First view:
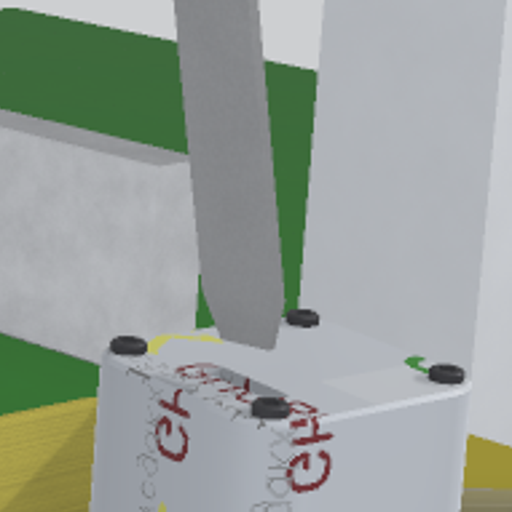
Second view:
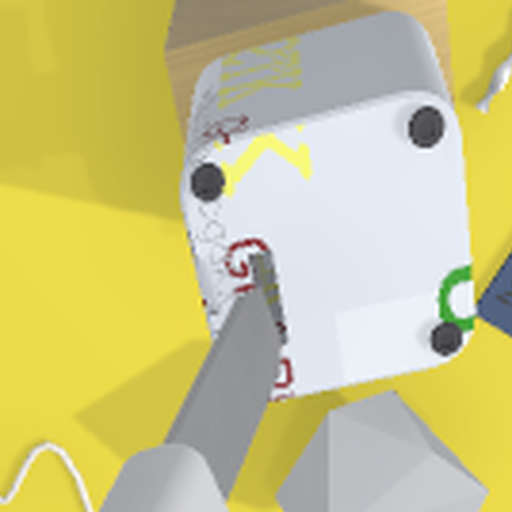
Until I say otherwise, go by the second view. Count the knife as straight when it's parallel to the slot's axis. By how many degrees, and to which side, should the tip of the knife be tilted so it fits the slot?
11° to the left
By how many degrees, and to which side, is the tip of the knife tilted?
11° to the right
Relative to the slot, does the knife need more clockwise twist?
Yes.
